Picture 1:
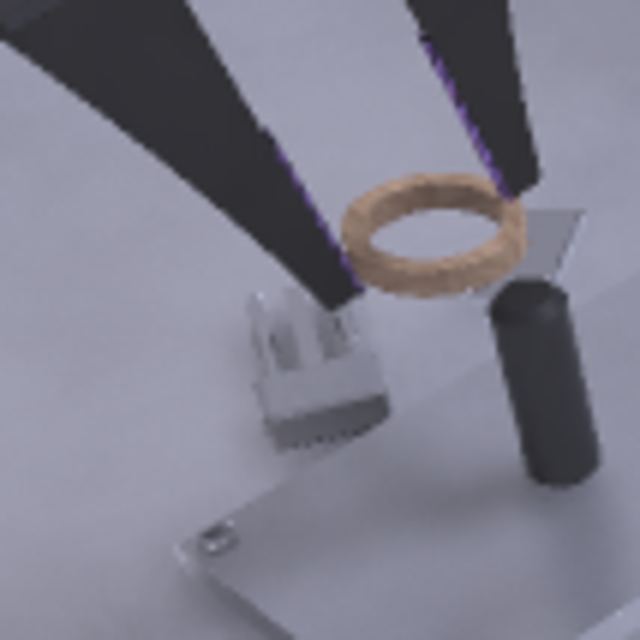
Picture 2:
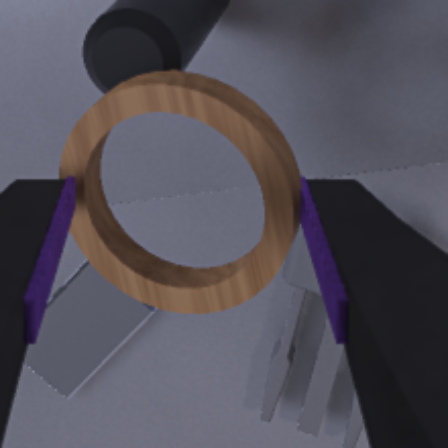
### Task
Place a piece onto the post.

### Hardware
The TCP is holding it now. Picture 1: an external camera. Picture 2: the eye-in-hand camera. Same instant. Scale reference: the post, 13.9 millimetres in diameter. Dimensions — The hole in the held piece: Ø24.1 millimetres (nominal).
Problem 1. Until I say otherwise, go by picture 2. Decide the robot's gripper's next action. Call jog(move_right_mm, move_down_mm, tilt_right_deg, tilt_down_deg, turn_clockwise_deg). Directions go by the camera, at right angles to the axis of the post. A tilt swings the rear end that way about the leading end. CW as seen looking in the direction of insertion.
jog(-9.4, -13.9, 5, 1, 0)
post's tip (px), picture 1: (524, 293)
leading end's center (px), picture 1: (437, 247)
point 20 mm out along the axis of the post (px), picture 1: (502, 196)
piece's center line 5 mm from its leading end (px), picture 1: (433, 222)
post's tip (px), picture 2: (127, 62)
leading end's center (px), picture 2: (185, 183)
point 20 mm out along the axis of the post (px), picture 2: (78, 121)
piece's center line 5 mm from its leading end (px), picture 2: (173, 200)
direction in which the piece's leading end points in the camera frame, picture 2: [0.32, -0.25, 0.91]
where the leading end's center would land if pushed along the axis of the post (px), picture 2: (195, 165)
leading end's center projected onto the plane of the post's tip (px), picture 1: (443, 274)
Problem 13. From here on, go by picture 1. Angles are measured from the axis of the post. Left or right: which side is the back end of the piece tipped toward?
Right
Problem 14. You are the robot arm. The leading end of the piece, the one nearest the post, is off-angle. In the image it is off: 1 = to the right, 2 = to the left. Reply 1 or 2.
2
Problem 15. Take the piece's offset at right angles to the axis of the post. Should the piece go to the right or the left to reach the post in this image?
The right
